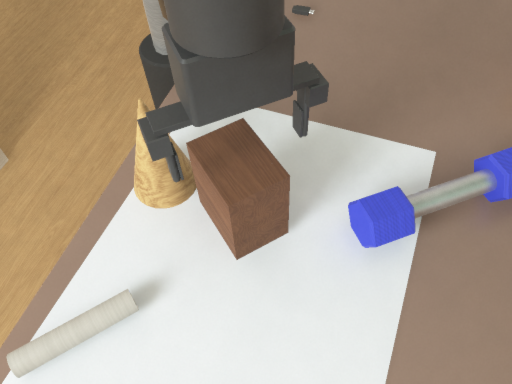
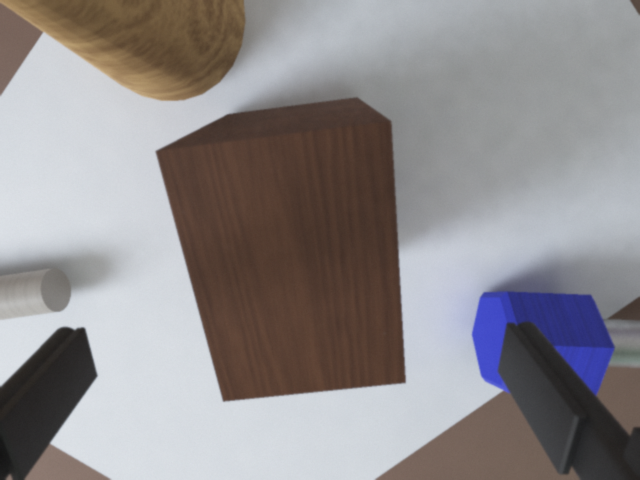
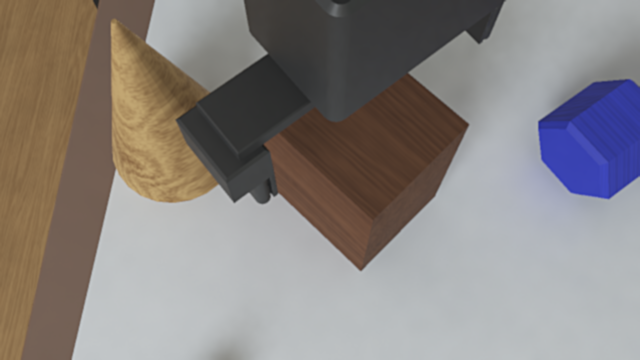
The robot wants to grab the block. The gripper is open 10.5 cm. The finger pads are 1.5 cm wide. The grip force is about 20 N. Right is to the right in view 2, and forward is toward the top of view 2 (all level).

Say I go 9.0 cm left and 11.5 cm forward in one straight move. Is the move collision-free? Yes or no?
Yes
